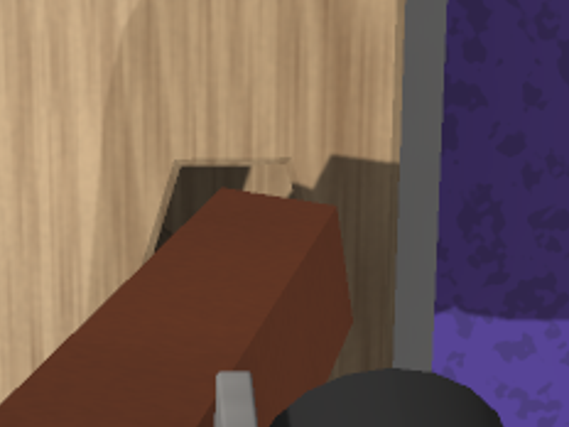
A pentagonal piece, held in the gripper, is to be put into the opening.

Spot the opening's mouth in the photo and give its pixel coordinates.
[232, 239]
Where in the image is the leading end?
[266, 276]
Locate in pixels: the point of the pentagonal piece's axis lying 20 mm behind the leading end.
[227, 332]
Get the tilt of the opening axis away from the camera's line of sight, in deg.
9
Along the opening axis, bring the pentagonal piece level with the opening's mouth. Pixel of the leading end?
[258, 209]
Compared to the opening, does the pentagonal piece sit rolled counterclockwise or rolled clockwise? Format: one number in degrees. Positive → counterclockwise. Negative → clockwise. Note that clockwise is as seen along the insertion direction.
-8
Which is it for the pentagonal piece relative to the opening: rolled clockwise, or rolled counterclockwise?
clockwise
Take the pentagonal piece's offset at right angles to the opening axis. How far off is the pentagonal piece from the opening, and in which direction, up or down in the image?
2.6 mm up
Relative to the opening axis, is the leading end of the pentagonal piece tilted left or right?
right
